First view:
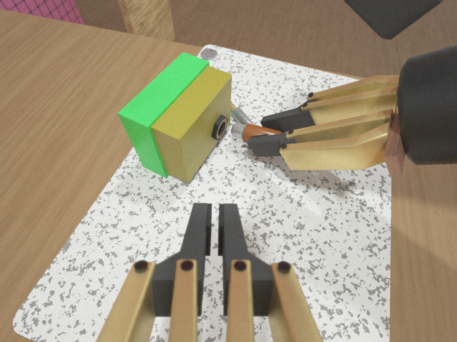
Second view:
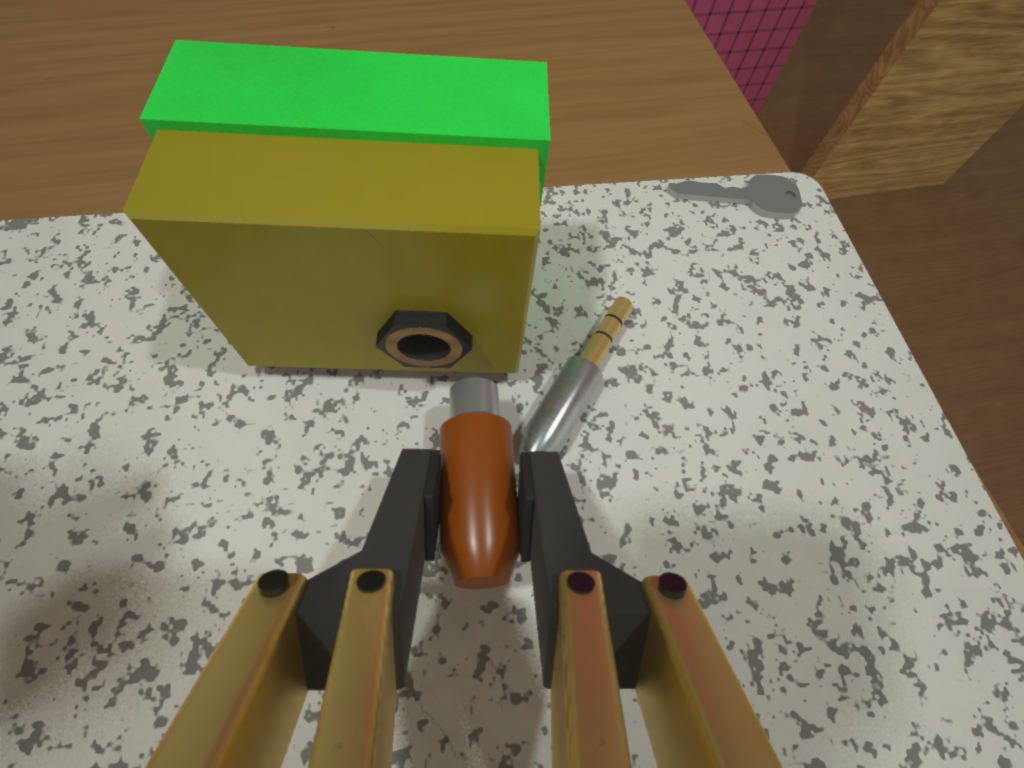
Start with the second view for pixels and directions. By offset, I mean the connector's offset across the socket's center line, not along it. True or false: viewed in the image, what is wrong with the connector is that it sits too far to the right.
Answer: True
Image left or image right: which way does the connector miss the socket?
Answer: Image right
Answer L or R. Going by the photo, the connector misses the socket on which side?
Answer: R
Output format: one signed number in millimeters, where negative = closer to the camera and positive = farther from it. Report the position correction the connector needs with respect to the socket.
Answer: -9
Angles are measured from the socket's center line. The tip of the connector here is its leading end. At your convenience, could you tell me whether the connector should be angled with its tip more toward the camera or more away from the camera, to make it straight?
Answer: Toward
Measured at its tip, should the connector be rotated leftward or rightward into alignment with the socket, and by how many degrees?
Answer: Rightward, 3°
